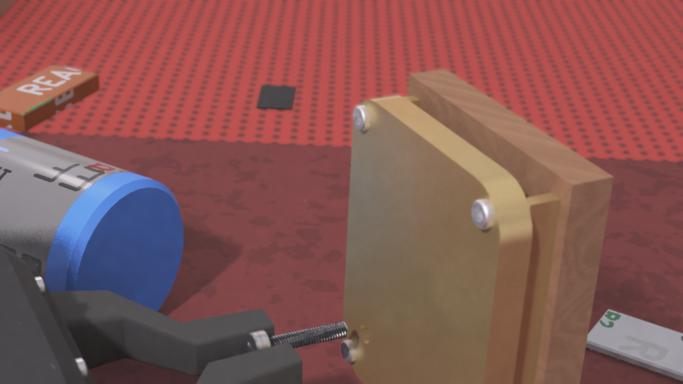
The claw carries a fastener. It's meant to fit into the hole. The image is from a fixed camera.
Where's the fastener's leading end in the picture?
(344,329)
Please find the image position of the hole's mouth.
(364,333)
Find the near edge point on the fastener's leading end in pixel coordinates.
(348,328)
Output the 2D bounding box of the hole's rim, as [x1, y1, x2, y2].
[360, 323, 369, 343]
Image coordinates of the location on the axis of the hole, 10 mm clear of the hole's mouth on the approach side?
(327,342)
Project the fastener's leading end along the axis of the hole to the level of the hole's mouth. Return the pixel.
(362,325)
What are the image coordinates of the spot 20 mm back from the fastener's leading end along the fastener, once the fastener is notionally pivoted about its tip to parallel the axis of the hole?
(267,347)
